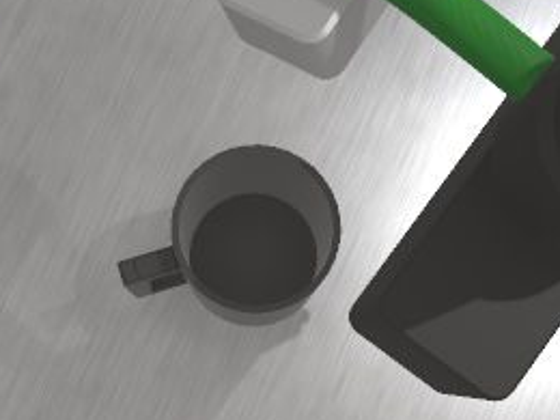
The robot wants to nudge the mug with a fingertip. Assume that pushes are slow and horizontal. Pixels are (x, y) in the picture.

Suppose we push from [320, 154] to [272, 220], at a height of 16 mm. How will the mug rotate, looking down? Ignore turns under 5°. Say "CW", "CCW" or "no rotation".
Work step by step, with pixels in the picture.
In the picture, it goes mostly down.
The center of mass is at [242, 249]. Projected to the push's height, it's at [242, 256].
The push's line passes through the center of mass.
Pushing down, through the center of mass, slides it with almost no turn.
Answer: no rotation
